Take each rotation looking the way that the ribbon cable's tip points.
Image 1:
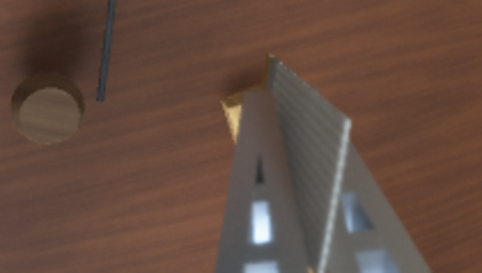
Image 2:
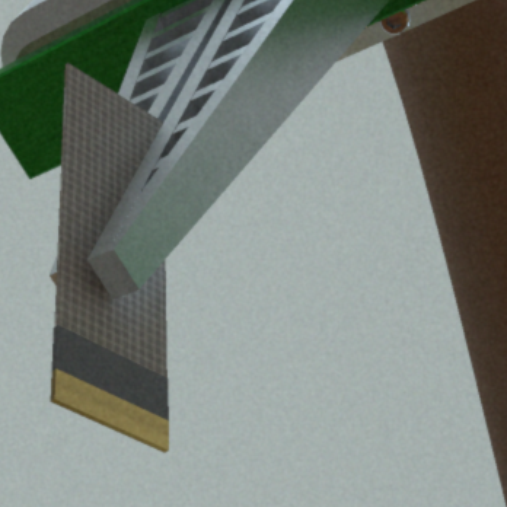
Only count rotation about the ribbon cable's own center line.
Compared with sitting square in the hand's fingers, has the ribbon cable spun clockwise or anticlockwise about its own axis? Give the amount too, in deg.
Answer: 13° clockwise

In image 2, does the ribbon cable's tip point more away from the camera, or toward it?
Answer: toward

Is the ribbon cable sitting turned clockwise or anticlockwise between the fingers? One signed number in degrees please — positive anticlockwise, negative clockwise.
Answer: -13
